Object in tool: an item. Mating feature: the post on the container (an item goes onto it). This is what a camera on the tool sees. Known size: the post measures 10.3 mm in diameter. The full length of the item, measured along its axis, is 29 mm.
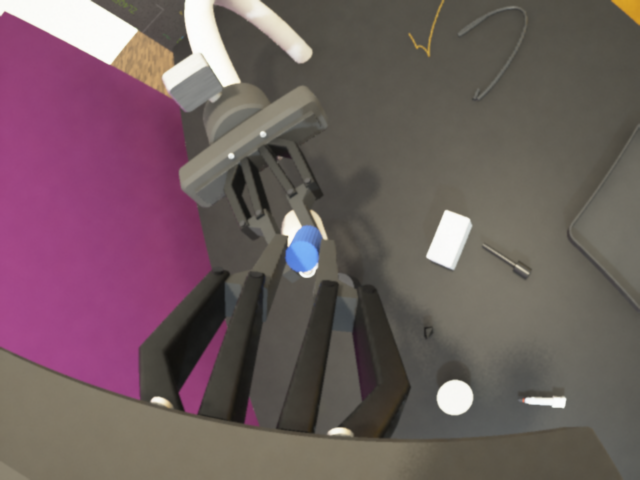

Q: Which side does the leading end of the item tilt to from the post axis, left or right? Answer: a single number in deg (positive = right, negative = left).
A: 9.5
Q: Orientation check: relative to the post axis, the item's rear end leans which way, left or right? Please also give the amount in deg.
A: left, 9.5 degrees
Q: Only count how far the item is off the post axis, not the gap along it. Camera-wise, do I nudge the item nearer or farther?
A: farther
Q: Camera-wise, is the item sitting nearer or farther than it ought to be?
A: nearer
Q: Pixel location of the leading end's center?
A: [308, 239]
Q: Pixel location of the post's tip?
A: [307, 269]
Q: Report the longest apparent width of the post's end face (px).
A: 16 px
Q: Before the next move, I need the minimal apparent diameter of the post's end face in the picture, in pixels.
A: 15 px
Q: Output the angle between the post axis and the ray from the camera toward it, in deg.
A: 22.7 degrees
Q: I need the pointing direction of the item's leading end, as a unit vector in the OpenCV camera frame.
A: [0.08, -0.31, 0.95]
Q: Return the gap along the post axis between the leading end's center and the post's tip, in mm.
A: 11 mm
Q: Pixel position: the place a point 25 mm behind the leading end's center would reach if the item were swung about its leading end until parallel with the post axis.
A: [310, 254]
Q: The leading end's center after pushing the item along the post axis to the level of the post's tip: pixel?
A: [307, 234]
